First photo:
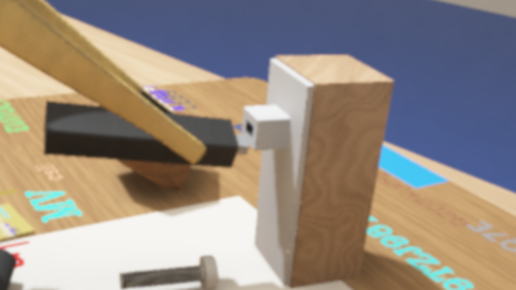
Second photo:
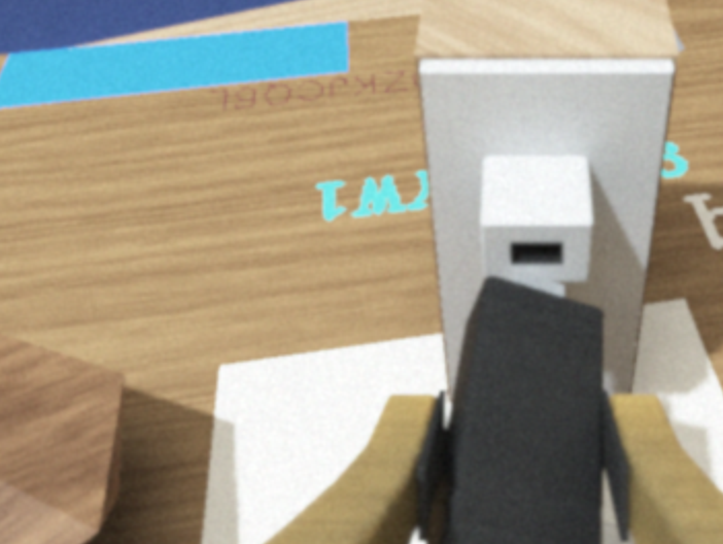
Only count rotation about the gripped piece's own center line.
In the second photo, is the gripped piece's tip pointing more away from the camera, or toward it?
Away

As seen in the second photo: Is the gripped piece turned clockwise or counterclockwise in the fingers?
Clockwise

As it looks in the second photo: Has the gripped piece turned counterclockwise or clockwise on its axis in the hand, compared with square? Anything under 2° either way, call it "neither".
Clockwise

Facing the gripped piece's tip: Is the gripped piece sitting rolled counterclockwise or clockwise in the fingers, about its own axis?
Counterclockwise

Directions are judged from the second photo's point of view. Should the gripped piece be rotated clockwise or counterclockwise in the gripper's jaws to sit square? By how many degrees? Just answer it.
18.6° counterclockwise
